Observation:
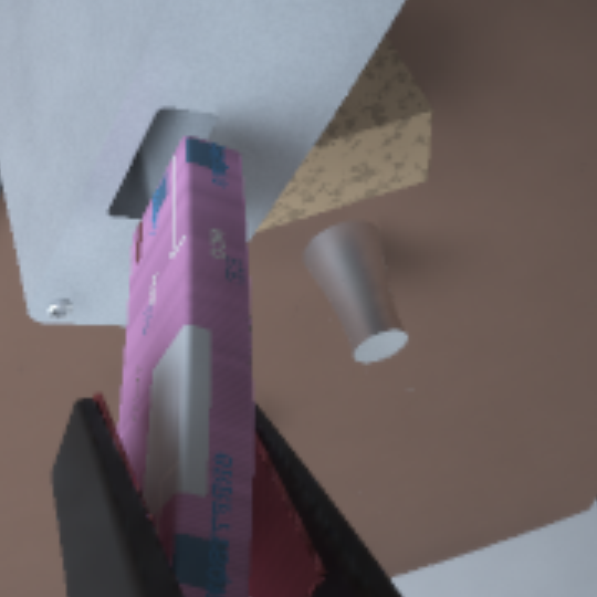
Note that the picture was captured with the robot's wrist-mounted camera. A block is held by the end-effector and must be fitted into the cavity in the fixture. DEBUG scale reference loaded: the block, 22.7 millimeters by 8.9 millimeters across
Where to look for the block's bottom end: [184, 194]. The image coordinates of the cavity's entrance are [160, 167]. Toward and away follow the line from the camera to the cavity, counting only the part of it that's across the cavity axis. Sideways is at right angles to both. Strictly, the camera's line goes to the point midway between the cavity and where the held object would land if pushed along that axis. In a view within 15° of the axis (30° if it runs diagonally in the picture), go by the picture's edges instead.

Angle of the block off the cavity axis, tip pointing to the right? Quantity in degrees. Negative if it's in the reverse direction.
13.2

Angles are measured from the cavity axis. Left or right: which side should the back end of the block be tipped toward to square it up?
Right

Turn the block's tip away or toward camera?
toward

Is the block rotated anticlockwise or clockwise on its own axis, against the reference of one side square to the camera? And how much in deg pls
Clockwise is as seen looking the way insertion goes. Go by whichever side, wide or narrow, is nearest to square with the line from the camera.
22.3° clockwise

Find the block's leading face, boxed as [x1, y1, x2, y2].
[137, 135, 235, 247]

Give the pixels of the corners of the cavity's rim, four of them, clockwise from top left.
[158, 106], [220, 114], [161, 220], [104, 216]

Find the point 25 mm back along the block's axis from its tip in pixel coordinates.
[183, 329]

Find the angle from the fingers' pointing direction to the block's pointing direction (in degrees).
23.8

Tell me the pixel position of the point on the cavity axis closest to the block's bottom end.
[170, 196]

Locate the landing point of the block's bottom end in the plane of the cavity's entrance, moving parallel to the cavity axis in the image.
[174, 166]
